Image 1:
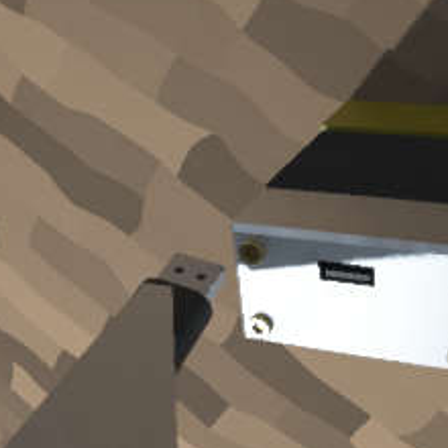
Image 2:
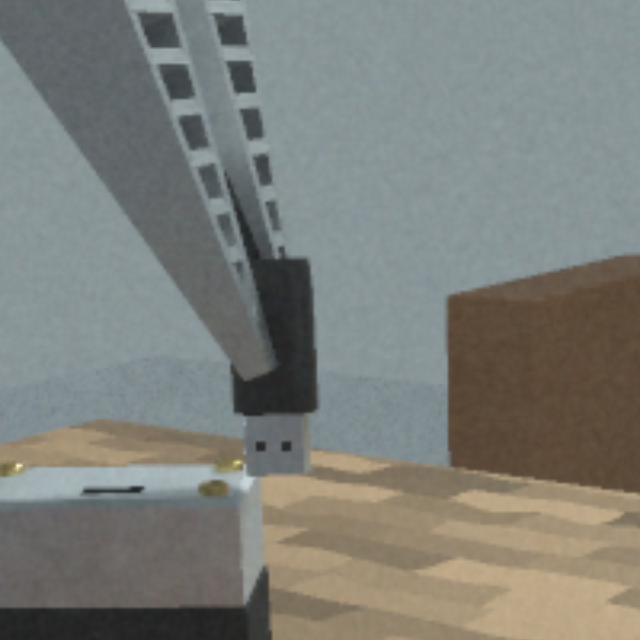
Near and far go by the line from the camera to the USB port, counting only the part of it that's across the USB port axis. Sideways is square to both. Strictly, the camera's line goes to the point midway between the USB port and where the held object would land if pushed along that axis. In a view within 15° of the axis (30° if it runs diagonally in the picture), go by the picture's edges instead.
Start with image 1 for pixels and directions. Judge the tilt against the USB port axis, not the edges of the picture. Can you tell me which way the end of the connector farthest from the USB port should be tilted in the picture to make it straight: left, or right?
Left
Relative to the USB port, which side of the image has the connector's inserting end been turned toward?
Left
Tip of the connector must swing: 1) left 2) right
2
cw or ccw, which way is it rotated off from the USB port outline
cw
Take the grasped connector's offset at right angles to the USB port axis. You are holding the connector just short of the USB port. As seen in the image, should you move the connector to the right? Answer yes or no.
Yes
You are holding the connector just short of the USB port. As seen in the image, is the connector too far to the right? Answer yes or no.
No
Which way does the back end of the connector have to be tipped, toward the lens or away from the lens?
Toward the lens
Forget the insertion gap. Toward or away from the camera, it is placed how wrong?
Too far away from the camera
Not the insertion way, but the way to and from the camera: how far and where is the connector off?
21.2 mm too far from the camera
